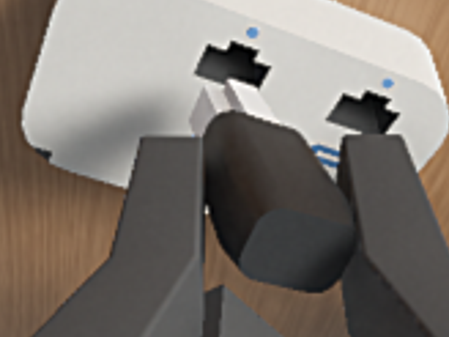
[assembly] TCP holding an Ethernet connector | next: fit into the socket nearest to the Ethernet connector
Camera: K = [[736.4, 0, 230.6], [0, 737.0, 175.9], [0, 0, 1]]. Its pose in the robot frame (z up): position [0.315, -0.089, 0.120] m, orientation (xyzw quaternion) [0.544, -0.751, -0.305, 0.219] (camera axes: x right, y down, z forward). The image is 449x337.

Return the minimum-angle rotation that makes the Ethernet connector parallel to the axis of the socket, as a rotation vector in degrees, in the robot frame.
[-16, -10, 0]
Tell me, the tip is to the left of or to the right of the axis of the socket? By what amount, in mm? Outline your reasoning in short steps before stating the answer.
Tip at [228, 112], socket at [232, 70]
Gap along the axis ≈ 9.7 mm
Pushed straight in, it lands at [228, 77]
Its miss has a component of 3.8 px left
Scale that way ≈ 5.8 px/mm
Offset = 3.8 / 5.8 = 0.7 mm
Final answer: Left, 0.7 mm
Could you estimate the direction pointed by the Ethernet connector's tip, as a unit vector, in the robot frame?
[-0.17, 0.28, -0.94]
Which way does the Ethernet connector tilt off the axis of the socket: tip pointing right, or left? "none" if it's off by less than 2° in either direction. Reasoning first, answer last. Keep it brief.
Tip at [228, 112]
30 mm back along its center line: [275, 206]
If it were straight, that would be at [226, 254]
The difference has a component of 47.5 px right
At about 7.6 px/mm, that's 47.5 / 7.6 = 6.2 mm
Its rear end leans asin(6.2 / 30) = 12° that way, so its tip points left
Final answer: Left
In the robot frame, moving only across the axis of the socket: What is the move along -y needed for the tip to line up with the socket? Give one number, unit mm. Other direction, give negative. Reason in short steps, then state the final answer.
Move right ≈ 0.6 mm, along [-0.32, -0.95, 0.00]
Move to the far side ≈ -1.3 mm, along [-0.95, 0.32, 0.00]
y: 0.6 × -0.95 + -1.3 × 0.32 = -1.0 mm
Final answer: 1.0
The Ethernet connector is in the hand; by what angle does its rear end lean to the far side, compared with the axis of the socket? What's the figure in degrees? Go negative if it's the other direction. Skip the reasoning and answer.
-15
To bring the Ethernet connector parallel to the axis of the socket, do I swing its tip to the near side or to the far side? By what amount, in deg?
Near side, 15°
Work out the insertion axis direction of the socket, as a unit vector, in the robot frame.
[0.00, 0.00, -1.00]
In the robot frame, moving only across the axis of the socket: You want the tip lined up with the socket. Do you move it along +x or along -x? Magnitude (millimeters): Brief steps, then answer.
Move right ≈ 0.6 mm, along [-0.32, -0.95, 0.00]
Move to the far side ≈ -1.3 mm, along [-0.95, 0.32, 0.00]
x: 0.6 × -0.32 + -1.3 × -0.95 = 1.0 mm
Final answer: +x, 1.0 mm
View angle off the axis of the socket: 36°
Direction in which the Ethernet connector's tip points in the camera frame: [-0.21, -0.48, 0.85]
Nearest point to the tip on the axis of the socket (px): [232, 106]
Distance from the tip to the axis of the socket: 1.5 mm
